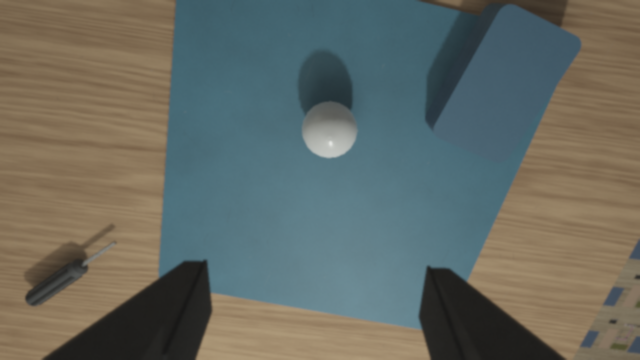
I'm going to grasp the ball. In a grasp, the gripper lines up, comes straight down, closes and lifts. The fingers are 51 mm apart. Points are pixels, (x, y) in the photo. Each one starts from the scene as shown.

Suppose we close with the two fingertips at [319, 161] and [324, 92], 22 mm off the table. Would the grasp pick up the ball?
Yes

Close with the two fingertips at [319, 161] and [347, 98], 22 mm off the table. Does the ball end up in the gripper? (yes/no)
yes

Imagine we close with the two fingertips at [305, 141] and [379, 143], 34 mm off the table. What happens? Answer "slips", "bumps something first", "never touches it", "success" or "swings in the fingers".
slips

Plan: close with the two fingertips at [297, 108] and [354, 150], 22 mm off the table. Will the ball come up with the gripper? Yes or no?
Yes
